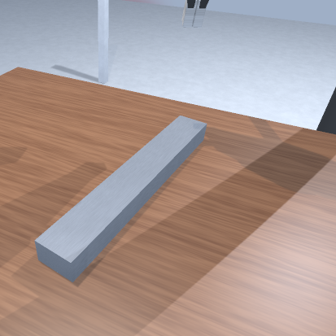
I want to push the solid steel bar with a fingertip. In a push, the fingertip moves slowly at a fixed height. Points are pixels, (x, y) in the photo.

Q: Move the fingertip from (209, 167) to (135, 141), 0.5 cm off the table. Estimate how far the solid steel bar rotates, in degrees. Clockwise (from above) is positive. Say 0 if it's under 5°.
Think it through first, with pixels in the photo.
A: In the photo, it goes mostly left.
The center of mass is at (139, 177). Projected to the push's height, it's at (139, 183).
The push's line passes above the center of mass.
Pushing left, above the center of mass, turns it counterclockwise.
Answer: -30
